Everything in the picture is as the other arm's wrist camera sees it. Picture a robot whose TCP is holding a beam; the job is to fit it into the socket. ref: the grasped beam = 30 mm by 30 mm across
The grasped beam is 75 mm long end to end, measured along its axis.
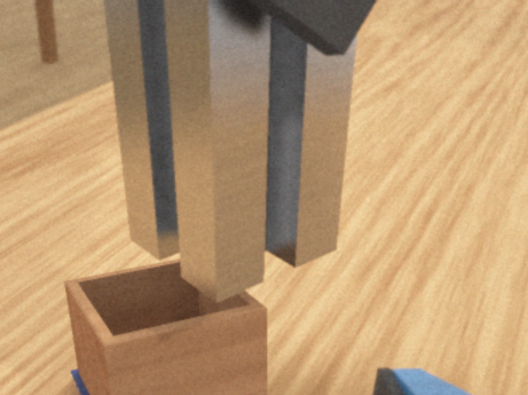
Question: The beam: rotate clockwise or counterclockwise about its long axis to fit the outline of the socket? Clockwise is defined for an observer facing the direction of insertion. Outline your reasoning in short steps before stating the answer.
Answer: Across its leading end, its midline runs from [170, 268] to [286, 223]
Matched to the socket, that would run from [162, 261] to [295, 229]
So it's rolled about 12° counterclockwise
=> clockwise

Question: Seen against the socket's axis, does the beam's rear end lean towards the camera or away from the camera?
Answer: towards

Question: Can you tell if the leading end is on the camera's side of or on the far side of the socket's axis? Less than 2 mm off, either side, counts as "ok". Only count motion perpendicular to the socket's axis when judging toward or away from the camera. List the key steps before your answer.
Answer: Leading end at [231, 244], socket at [159, 292]
Gap along the axis ≈ 13.7 mm
Pushed straight in, it lands at [233, 305]
Its miss has a component of 16.2 px towards the camera
Scale that way ≈ 1.92 px/mm
Offset = 16.2 / 1.92 = 8.4 mm
=> camera's side
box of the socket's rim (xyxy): [77, 258, 250, 336]
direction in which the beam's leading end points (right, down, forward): [0.03, 0.81, 0.58]
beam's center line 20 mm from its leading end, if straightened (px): [228, 146]
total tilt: 9°
